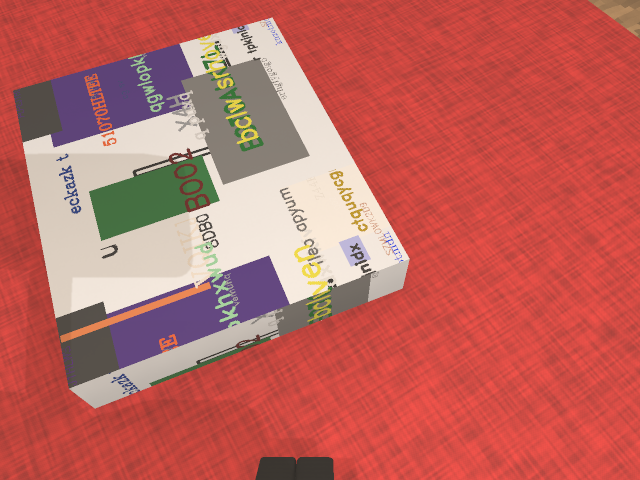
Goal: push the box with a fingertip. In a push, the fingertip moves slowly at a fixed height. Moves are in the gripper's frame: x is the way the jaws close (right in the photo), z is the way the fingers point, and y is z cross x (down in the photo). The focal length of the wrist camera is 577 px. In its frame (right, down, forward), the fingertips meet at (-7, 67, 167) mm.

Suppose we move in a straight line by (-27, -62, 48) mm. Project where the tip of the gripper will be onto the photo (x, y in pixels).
(227, 238)

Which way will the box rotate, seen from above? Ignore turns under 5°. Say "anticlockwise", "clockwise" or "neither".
neither
